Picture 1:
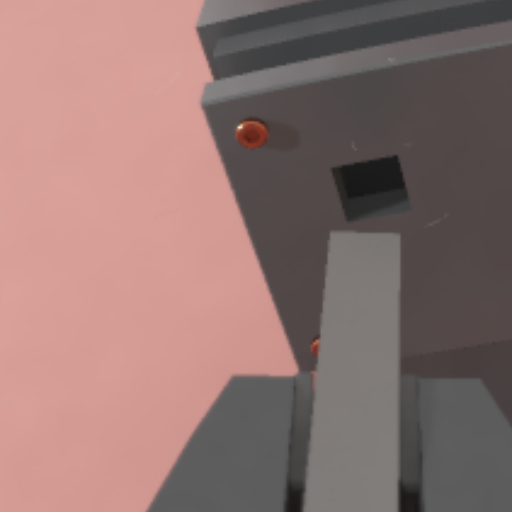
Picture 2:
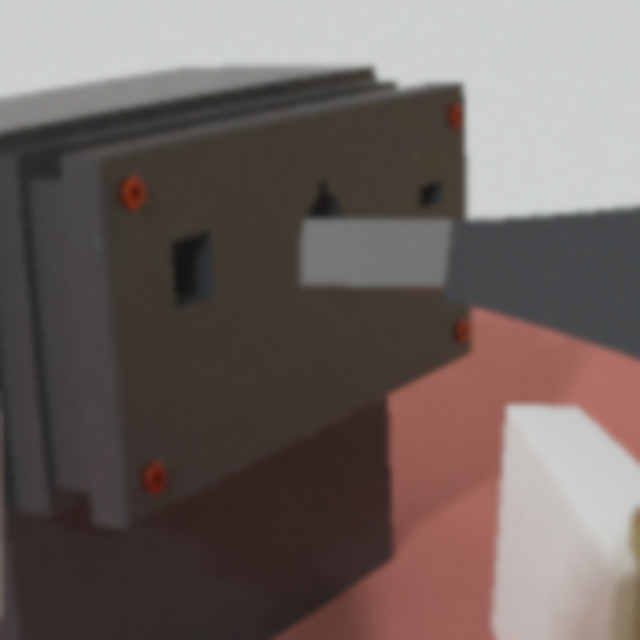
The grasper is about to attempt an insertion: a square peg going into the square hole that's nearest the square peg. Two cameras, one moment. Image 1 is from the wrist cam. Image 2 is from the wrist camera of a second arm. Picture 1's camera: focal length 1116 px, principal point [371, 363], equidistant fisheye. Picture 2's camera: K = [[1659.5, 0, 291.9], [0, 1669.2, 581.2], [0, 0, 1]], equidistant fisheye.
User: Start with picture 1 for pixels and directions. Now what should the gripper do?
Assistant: Swing the square peg's back end 3° away from the viewer, pivoting on its tip. Turn it 14° anticlockwise, as seen from its back end. Move the square peg 0.7 mm to the right and 2.9 mm away from the viewer. Then guide it straight in.
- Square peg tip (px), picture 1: [364, 261]
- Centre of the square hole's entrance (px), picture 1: [371, 189]
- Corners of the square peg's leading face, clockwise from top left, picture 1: [330, 231], [400, 233], [397, 290], [330, 288]
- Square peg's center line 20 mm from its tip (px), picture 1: [358, 370]
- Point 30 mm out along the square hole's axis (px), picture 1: [369, 337]
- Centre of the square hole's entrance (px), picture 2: [193, 269]
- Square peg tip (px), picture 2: [318, 255]
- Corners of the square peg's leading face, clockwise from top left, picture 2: [302, 220], [336, 226], [334, 288], [300, 285]
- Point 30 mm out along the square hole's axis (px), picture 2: [390, 283]
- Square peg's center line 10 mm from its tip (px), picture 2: [387, 255]
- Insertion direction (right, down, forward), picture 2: [-0.84, -0.16, 0.51]
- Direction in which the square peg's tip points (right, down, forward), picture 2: [-0.84, -0.10, 0.53]
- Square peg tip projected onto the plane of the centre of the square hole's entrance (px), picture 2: [191, 247]
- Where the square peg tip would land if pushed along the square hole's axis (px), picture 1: [366, 171]
